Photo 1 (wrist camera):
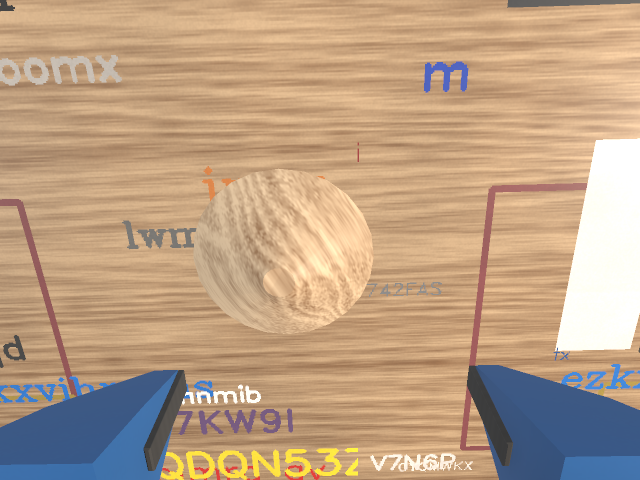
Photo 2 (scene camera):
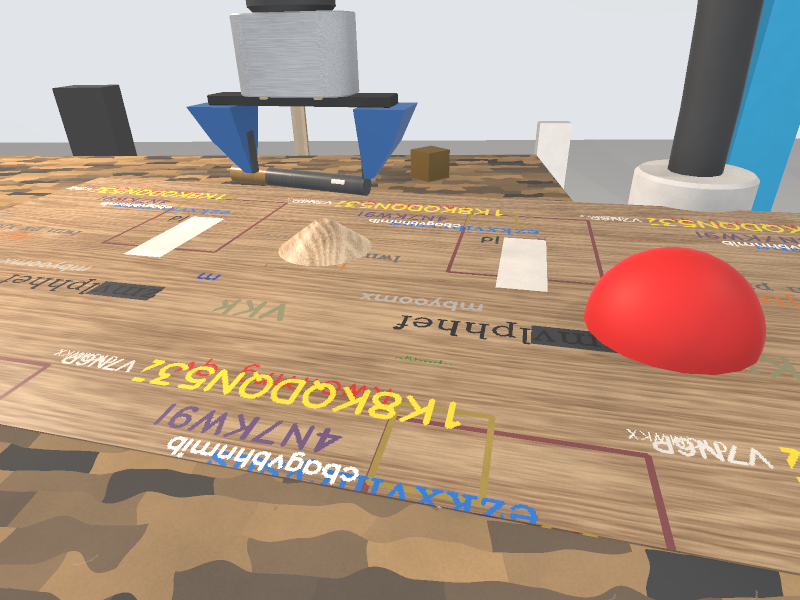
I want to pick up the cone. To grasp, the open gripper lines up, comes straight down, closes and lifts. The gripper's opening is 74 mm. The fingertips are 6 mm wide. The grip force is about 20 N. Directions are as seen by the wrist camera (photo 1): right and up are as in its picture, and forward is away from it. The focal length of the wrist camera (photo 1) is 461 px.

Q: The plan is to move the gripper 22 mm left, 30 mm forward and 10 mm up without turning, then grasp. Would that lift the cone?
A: No

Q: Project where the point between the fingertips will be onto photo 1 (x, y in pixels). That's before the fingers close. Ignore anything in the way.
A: (257, 320)

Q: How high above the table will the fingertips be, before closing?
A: 11 mm
